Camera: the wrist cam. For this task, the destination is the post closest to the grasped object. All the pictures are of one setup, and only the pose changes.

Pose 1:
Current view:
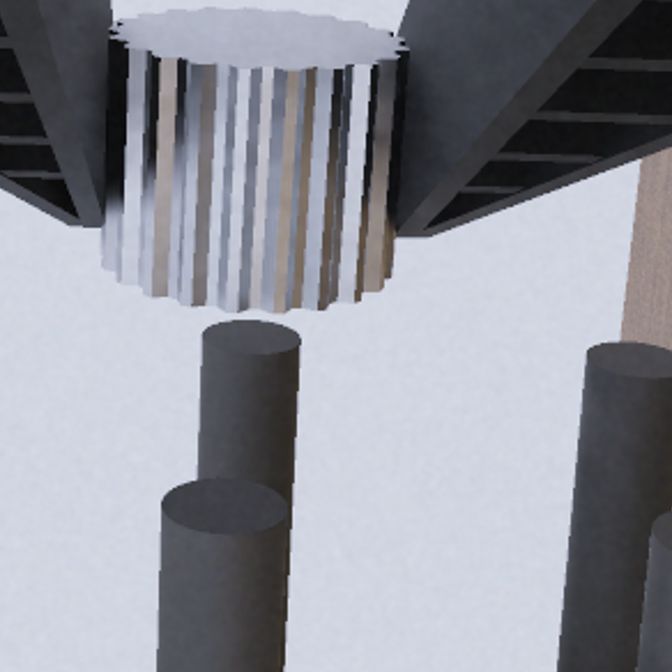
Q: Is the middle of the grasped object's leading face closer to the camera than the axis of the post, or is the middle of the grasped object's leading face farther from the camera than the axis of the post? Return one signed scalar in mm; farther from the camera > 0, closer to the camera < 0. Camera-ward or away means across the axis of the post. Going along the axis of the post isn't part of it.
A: -7
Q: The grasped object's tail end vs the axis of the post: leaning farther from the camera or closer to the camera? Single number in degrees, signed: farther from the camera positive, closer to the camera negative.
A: -1
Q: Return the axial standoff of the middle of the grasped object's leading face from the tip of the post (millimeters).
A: 9

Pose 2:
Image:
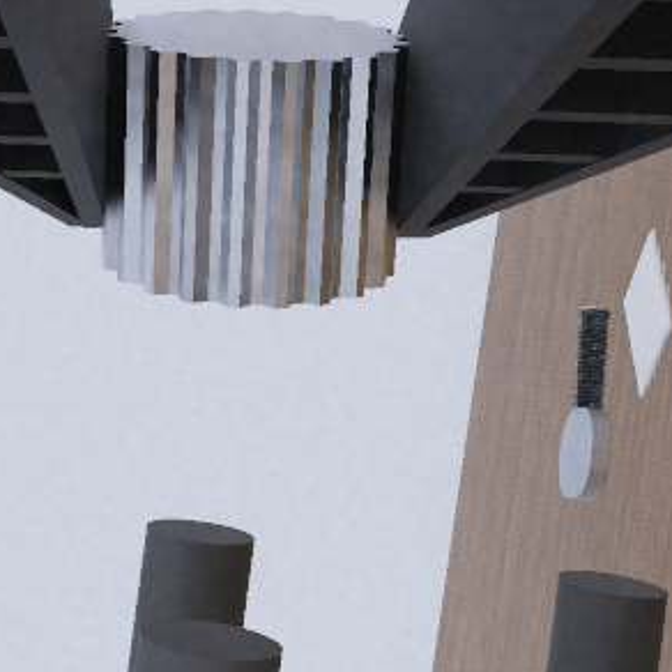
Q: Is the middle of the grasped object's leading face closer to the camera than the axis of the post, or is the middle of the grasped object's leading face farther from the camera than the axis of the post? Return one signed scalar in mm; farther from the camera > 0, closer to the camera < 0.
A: +3
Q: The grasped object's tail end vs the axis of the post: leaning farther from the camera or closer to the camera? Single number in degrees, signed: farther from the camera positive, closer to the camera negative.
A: -16
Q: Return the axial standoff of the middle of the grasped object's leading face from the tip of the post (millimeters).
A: 21

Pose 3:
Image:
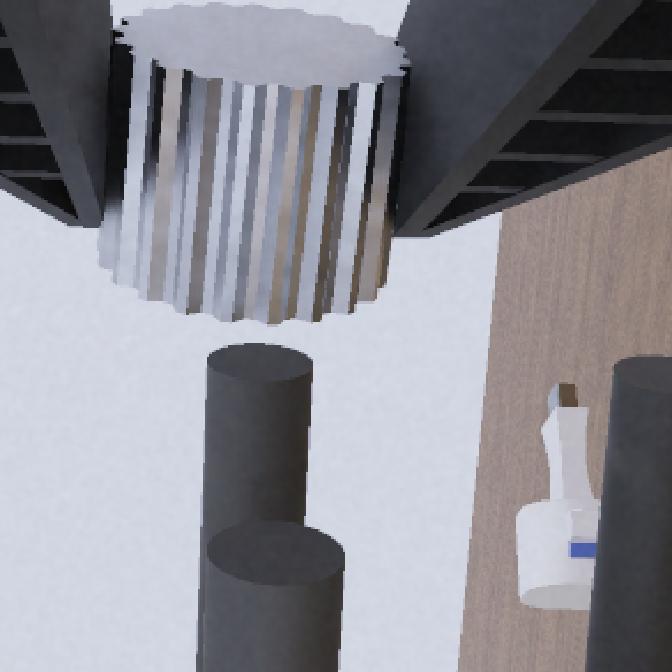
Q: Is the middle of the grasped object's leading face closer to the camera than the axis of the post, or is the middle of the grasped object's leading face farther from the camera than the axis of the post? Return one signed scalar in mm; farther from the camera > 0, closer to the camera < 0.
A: +3
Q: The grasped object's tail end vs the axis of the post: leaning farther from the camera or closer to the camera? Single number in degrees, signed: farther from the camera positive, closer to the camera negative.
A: -5
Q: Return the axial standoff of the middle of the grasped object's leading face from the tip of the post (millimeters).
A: 7

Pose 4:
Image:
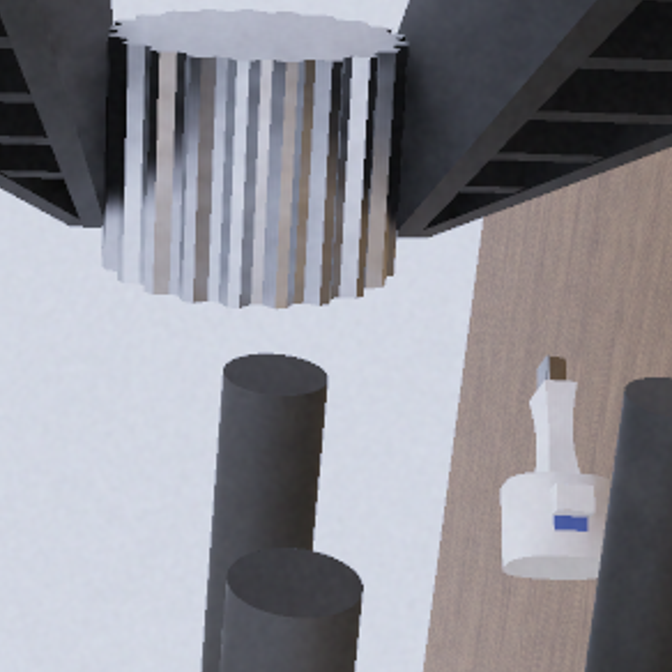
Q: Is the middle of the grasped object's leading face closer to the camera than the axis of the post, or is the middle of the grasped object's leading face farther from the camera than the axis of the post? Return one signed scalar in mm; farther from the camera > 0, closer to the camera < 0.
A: +2
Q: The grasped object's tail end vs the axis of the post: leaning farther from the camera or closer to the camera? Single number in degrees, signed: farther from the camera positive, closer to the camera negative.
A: +2
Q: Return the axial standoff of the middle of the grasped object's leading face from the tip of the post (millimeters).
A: 9

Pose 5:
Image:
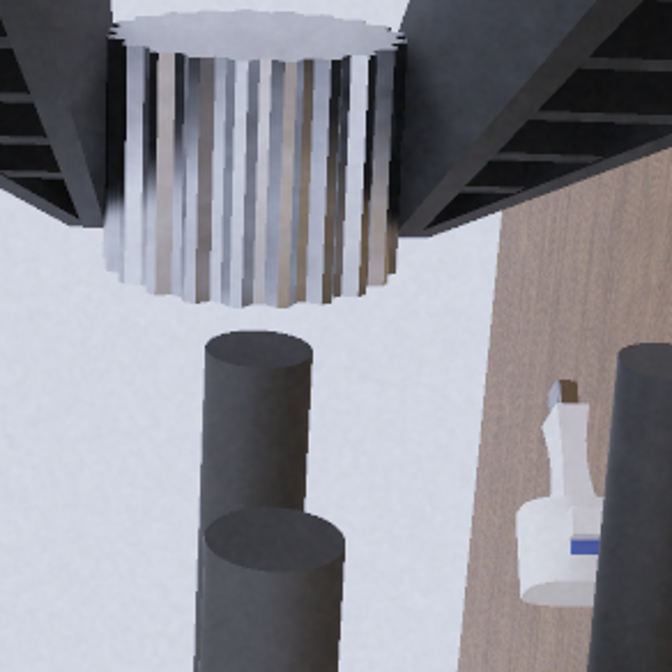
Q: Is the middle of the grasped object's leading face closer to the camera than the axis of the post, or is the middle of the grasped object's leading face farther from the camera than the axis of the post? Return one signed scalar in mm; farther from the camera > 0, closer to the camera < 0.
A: +4
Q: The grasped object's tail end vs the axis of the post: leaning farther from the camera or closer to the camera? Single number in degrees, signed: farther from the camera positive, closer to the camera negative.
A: 0
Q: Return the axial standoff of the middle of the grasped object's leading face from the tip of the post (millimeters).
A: 6

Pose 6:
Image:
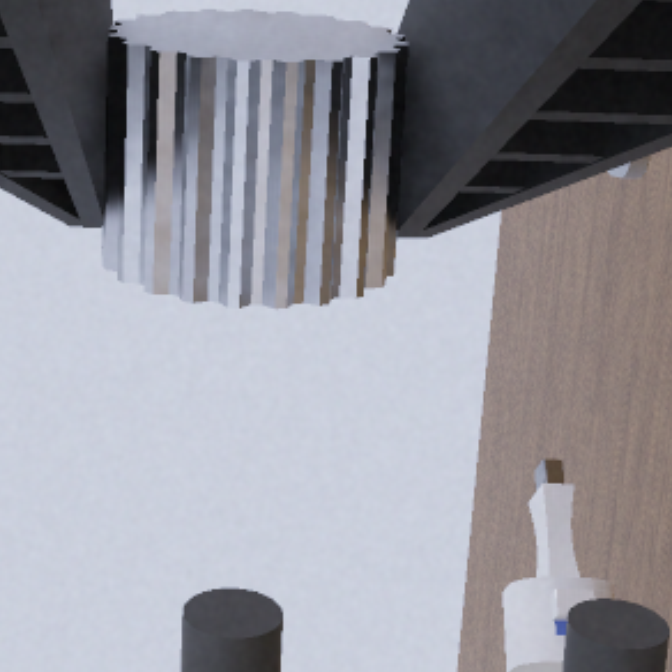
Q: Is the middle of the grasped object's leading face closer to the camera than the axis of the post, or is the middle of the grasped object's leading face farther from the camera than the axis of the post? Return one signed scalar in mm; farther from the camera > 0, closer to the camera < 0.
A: 0
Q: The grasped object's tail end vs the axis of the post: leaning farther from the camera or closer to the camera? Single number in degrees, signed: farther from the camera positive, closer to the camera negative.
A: 0
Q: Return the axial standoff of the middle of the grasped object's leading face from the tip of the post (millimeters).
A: 30

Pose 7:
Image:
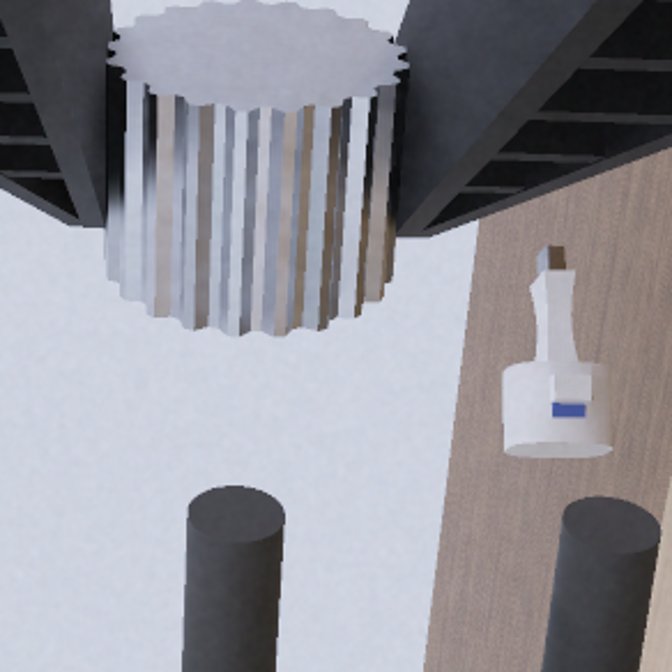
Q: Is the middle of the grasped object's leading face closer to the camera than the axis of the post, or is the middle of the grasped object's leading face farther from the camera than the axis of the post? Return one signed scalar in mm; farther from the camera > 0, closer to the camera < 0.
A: 0
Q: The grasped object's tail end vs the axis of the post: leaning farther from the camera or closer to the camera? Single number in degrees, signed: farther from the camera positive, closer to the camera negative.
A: -2
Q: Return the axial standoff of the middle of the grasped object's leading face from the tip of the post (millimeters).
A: 23

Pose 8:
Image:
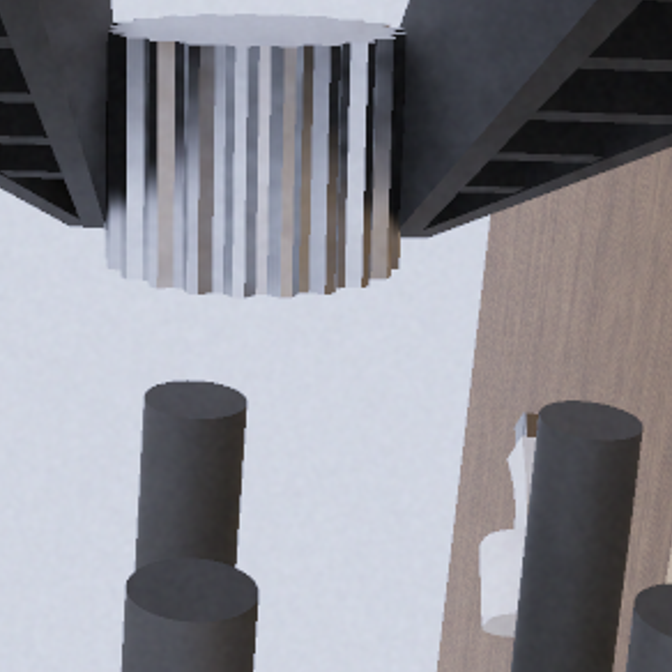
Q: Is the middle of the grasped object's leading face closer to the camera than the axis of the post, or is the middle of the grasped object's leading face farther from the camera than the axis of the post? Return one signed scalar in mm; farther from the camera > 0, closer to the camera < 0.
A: -1
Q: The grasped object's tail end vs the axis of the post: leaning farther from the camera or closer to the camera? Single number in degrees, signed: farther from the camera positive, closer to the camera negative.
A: +3
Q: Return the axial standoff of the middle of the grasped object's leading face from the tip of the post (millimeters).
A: 12
